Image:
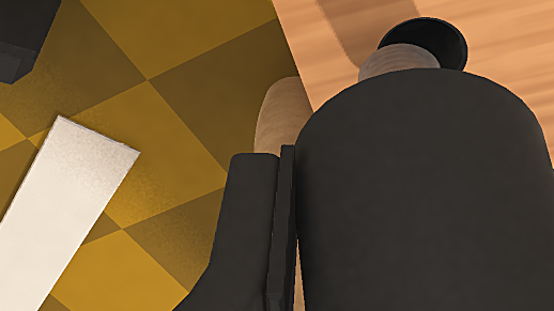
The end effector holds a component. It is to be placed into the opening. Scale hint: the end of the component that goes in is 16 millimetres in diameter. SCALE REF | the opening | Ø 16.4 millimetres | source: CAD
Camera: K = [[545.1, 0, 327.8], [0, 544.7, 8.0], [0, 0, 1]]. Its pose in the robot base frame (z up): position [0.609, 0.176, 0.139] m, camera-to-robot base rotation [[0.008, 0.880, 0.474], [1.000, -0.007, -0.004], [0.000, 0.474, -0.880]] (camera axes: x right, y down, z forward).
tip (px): (399, 76)
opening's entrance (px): (421, 57)
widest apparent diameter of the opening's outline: 84 px
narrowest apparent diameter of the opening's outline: 69 px
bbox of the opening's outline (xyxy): [380, 21, 463, 90]
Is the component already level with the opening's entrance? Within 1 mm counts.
no
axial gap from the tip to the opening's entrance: 3.6 mm
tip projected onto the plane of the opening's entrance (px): (397, 65)
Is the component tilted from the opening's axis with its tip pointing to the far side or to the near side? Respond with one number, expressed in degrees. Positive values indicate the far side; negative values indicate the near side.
-1
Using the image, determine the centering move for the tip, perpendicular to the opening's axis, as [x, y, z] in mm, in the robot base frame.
[-2.0, 4.7, 0.0]
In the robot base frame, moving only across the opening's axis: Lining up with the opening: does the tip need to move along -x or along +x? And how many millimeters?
-x, 2.0 mm
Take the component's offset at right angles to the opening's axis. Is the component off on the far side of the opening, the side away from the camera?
Yes
